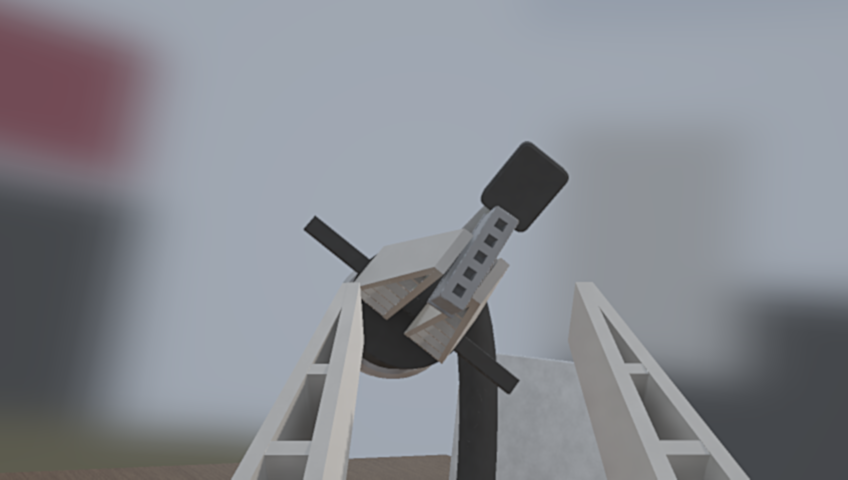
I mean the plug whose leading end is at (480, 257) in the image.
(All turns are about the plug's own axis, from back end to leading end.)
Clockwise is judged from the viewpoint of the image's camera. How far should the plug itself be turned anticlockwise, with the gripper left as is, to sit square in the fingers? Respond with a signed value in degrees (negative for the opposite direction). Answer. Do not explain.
-5

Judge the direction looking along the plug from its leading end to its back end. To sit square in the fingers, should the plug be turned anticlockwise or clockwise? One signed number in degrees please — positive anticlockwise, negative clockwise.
-5
